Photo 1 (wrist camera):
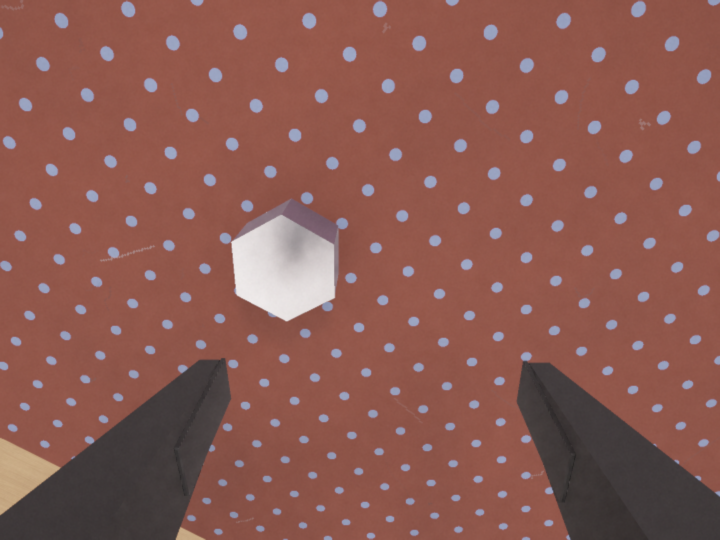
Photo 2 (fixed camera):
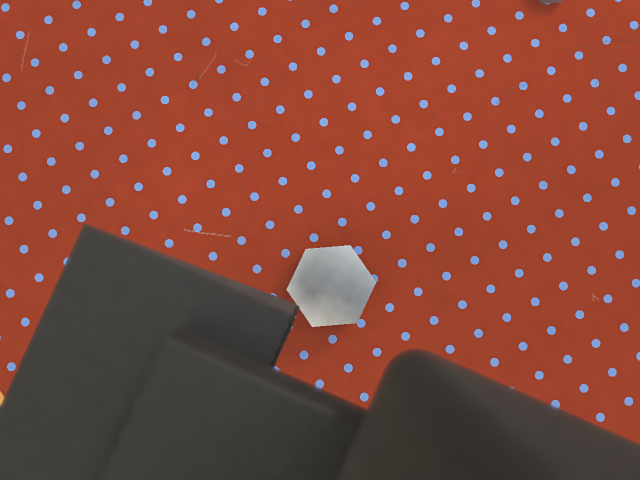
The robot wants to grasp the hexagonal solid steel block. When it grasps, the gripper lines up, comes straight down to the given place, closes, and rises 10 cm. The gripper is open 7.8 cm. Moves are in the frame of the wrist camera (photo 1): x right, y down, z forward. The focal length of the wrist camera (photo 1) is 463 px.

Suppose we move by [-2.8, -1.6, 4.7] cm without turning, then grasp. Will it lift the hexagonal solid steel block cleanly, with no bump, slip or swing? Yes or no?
No

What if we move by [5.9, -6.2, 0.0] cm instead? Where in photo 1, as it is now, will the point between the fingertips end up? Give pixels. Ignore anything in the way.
[593, 148]
